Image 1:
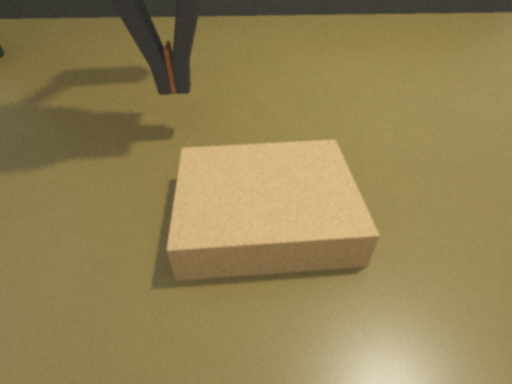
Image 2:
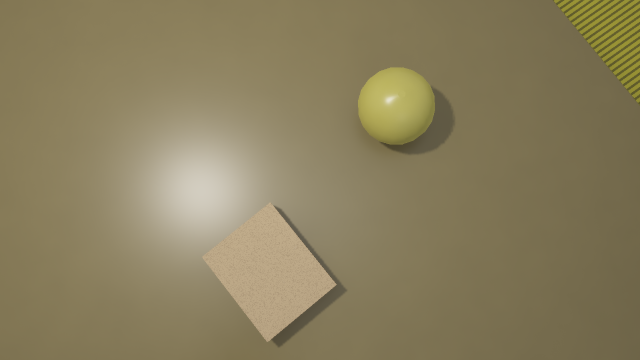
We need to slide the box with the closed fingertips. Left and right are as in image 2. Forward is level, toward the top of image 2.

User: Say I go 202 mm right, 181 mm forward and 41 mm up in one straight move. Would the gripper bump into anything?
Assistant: No.
